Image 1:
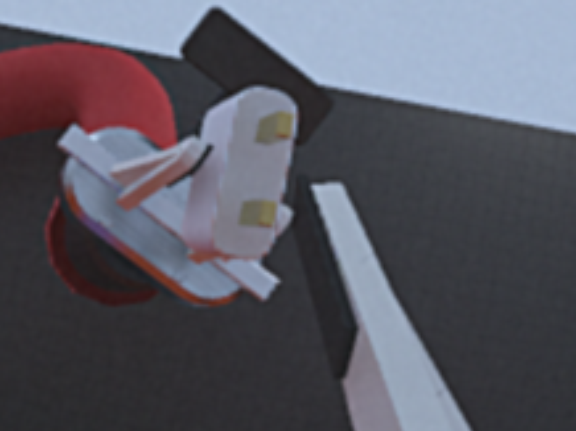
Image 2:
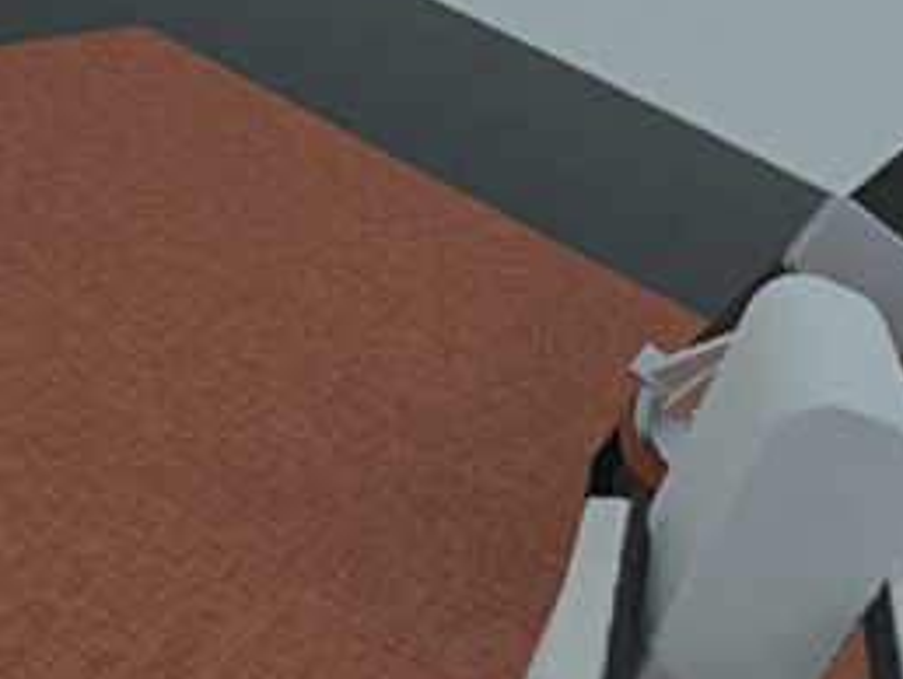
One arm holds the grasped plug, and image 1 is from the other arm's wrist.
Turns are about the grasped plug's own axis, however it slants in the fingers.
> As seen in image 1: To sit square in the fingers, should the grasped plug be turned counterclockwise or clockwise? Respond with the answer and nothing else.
Clockwise
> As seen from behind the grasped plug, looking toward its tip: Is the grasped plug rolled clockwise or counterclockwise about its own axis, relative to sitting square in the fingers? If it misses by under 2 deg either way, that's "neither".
Clockwise
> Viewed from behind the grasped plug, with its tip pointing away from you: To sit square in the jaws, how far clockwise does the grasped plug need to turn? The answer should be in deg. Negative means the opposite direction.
-25
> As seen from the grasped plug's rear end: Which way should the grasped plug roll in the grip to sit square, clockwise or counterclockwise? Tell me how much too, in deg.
Counterclockwise, 25 deg
